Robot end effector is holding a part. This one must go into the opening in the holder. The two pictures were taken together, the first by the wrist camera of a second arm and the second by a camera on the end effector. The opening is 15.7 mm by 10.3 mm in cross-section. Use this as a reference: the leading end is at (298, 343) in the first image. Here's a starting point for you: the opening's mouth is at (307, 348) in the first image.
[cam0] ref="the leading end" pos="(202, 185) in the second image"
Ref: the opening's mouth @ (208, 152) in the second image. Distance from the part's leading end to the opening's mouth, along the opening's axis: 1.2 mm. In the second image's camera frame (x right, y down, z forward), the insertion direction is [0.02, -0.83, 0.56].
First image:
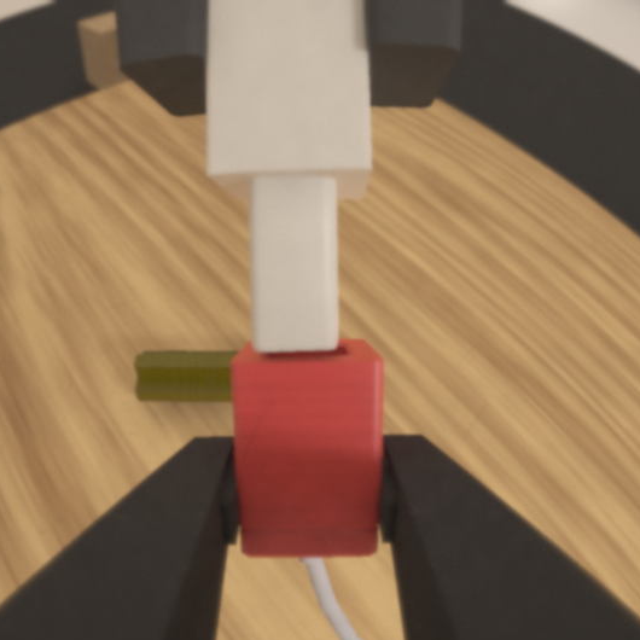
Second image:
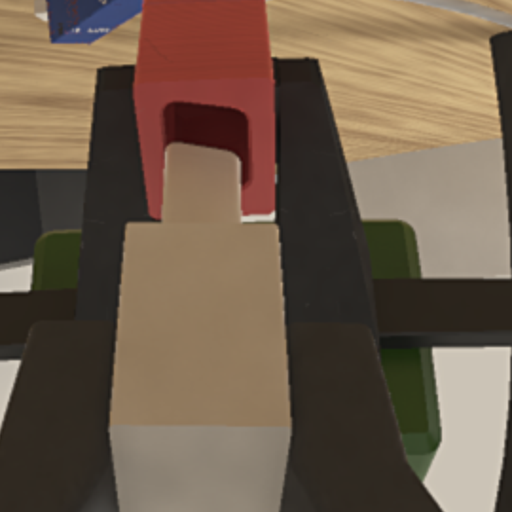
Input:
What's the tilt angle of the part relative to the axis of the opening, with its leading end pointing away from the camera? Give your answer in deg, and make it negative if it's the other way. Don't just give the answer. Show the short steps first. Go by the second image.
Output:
Leading end at (202, 185)
30 mm back along its center line: (200, 364)
If it were straight, that would be at (200, 364)
The difference has a component of 0.0 px toward the camera
At about 5.87 px/mm, that's 0.0 / 5.87 = 0.0 mm
Its tail end leans asin(0.0 / 30) = 0° that way
Answer: 0
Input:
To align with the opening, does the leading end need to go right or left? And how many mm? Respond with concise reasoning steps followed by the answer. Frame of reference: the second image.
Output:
Leading end at (202, 185), opening at (208, 152)
Gap along the axis ≈ 1.2 mm
Pushed straight in, it lands at (202, 179)
Its miss has a component of 5.5 px left
Scale that way ≈ 7.83 px/mm
Offset = 5.5 / 7.83 = 0.7 mm
Answer: right, 0.7 mm
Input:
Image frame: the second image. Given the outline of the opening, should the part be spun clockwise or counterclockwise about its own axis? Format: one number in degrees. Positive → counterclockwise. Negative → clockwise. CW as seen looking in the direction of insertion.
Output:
4
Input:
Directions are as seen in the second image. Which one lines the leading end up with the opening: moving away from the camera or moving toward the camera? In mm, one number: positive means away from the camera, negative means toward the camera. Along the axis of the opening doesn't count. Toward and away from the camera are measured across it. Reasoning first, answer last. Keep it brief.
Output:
The second image: leading end at (202, 185), opening at (208, 152)
The first image: leading end at (298, 343), opening at (307, 348)
Let g be the gap along the axis, d the offset away from the second image's camera, and s the offset to the right in the second image
s ≈ -0.7 mm
In the second image it looks 4.3 mm out along the axis: 0.61 g + 0.79 d = 4.3
In the first image it looks 0.6 mm out along the axis: 0.99 g - 0.13 d - 0.01 s = 0.6
Solving: g = 1.2 mm, d = 4.5 mm
Answer: -4.5
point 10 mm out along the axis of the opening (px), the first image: (306, 269)
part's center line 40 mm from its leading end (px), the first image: (293, 25)
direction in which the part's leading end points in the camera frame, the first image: [0.02, 0.96, 0.28]
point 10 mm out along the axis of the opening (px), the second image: (208, 203)
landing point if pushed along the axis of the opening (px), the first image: (299, 353)
